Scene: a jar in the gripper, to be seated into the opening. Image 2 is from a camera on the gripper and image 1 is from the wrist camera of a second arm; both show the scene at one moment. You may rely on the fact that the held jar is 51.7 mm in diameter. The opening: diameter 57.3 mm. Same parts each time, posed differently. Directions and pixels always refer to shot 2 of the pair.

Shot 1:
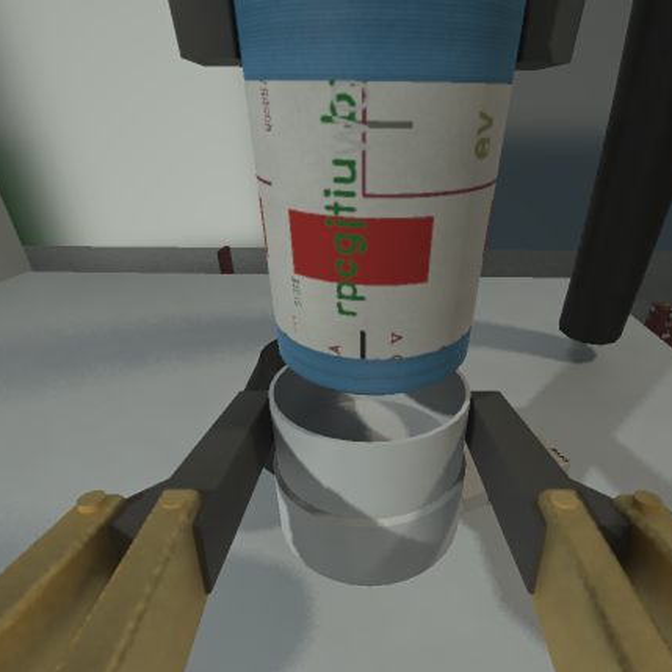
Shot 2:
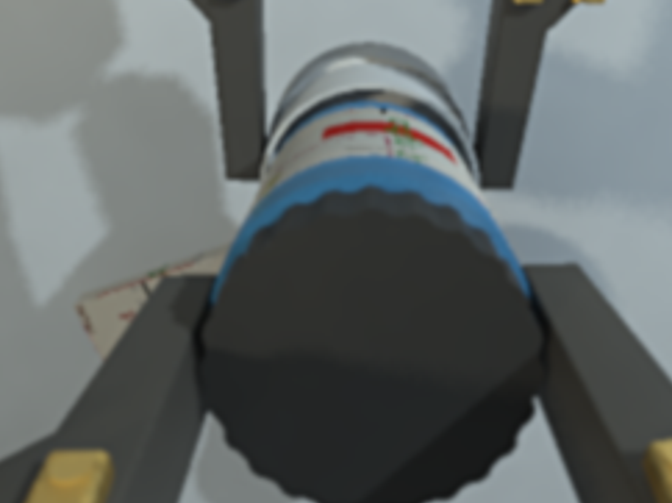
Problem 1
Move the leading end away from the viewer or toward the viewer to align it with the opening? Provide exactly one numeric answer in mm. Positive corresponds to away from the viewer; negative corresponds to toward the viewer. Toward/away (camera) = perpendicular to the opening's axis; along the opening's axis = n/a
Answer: +2.9
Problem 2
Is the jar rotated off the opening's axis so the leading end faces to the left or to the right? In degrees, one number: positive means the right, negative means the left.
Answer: 0
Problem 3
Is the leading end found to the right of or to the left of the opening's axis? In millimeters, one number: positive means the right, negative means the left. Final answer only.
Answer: -0.7
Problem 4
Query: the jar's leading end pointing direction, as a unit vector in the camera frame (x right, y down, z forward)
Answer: [0.04, -0.30, 0.95]
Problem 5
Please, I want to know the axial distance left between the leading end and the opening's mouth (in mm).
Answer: 14.4

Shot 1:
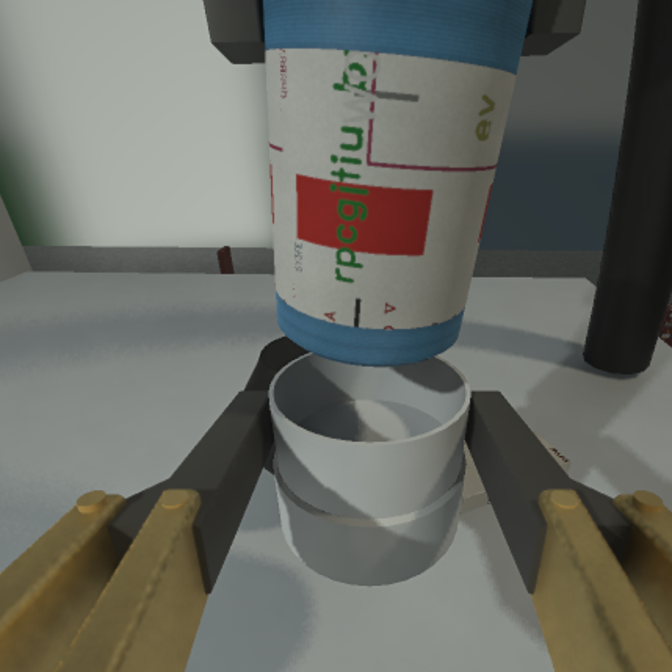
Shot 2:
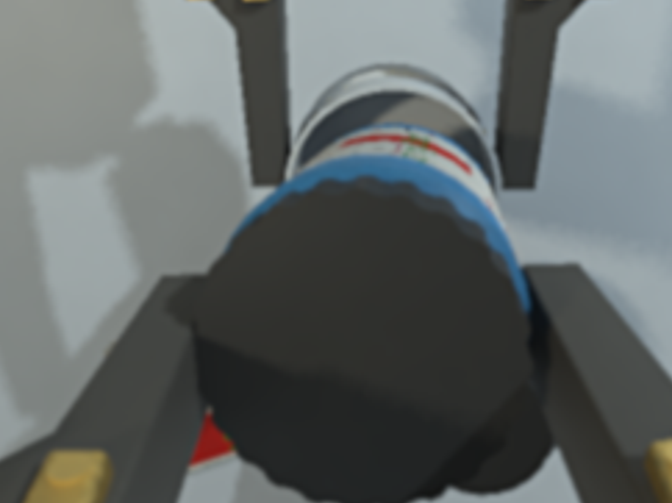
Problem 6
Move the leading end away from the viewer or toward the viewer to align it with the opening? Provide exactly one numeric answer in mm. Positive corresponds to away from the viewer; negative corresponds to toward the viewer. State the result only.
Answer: -3.4
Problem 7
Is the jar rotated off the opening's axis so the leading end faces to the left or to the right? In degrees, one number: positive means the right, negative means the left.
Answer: +4
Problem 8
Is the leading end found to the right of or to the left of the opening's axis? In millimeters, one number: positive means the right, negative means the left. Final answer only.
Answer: +0.1
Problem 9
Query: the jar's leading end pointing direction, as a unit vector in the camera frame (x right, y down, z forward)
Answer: [0.15, -0.21, 0.97]
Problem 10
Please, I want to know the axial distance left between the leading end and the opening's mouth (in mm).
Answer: 18.1

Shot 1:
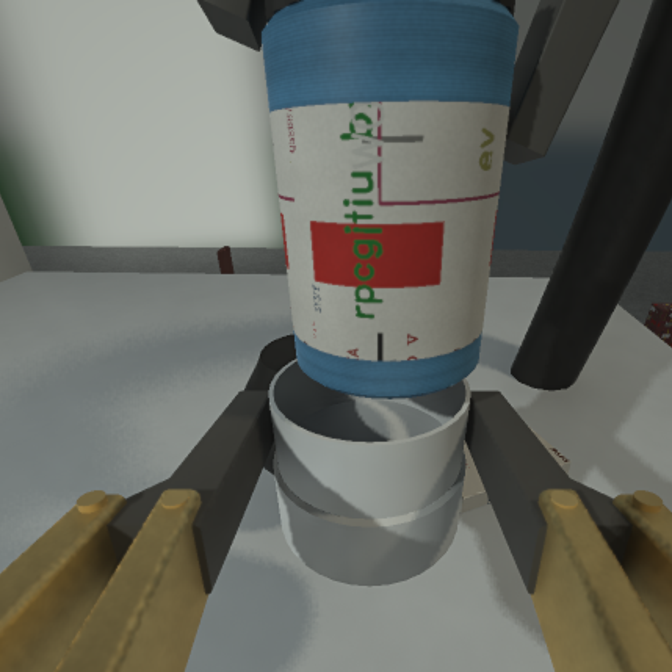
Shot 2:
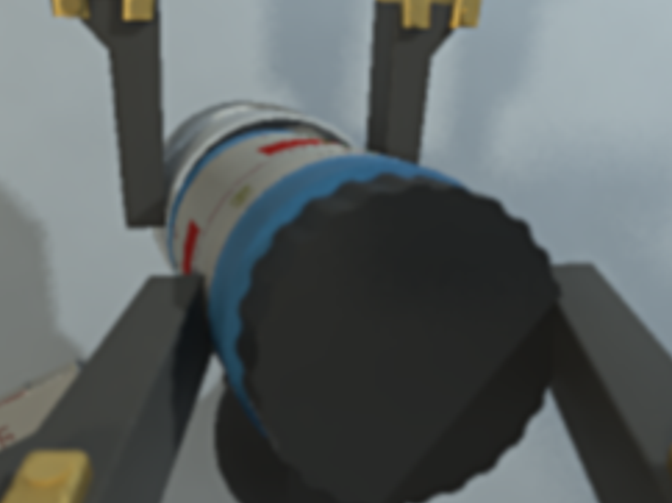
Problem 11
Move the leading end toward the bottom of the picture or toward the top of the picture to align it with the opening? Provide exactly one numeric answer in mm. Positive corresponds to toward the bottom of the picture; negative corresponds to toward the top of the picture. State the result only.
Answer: +0.5
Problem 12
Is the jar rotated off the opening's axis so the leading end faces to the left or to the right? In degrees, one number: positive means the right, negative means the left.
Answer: -1
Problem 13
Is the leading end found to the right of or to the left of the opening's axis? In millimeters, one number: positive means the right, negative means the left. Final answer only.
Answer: -5.1
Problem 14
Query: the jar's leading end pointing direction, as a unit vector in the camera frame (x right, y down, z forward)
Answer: [-0.32, -0.18, 0.93]
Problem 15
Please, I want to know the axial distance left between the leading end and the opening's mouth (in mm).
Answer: 9.5
